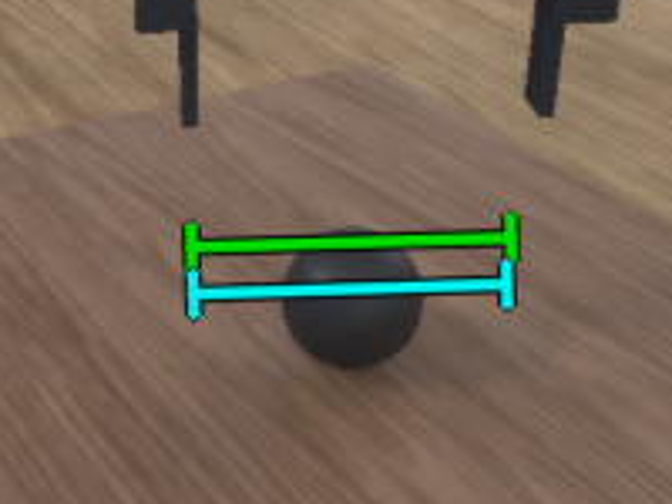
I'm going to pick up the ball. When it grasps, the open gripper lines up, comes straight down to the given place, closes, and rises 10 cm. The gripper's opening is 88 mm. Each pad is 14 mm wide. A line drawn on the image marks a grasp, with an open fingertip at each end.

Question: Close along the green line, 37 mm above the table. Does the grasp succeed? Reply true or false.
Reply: false
